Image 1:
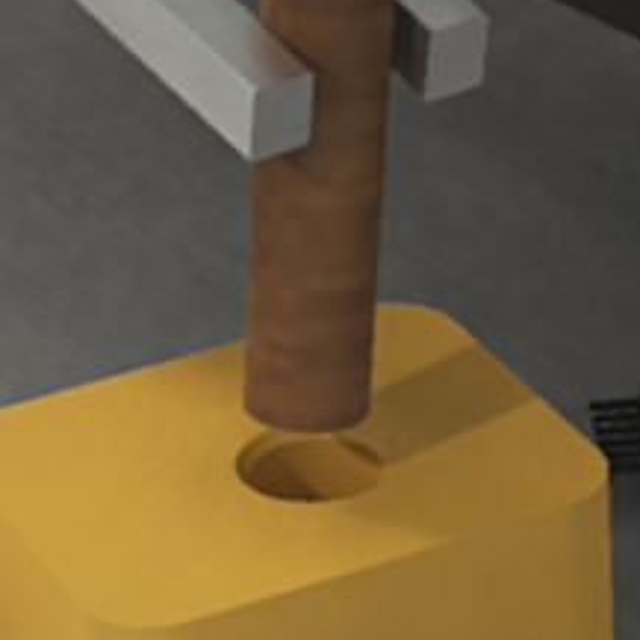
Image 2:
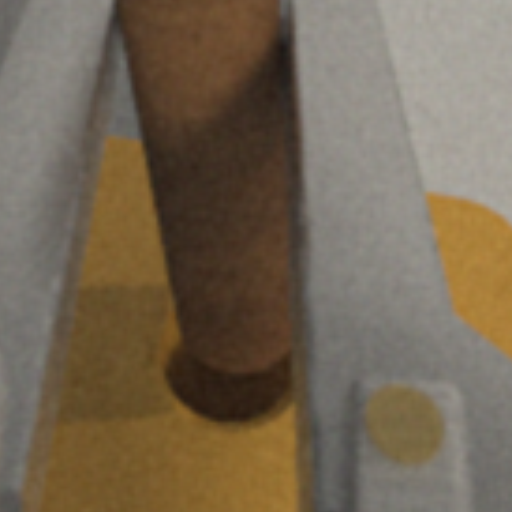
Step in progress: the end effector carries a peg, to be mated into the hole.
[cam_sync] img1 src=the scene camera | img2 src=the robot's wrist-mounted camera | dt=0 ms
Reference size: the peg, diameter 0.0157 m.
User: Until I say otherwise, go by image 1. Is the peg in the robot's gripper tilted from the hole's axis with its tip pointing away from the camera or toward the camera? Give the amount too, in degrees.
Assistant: Toward, 4 deg

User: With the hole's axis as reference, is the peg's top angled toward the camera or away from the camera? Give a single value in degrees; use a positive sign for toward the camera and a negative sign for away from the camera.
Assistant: -4

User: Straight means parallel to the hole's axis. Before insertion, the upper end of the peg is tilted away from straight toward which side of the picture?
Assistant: Right

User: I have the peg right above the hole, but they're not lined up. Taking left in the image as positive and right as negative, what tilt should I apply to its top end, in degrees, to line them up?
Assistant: 6°
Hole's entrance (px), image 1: (316, 460)
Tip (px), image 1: (306, 406)
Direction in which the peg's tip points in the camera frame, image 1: [-0.04, 0.88, 0.47]
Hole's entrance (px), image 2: (228, 342)
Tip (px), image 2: (240, 305)
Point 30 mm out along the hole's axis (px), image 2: (242, 192)
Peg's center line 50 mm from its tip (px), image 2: (199, 14)
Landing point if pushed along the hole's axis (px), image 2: (236, 342)
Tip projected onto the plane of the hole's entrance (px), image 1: (310, 463)

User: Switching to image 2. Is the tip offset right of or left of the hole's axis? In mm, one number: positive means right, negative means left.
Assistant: 1.0

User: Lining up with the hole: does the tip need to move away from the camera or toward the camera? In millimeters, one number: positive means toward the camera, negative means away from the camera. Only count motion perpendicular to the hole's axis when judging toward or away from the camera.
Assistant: 0.1
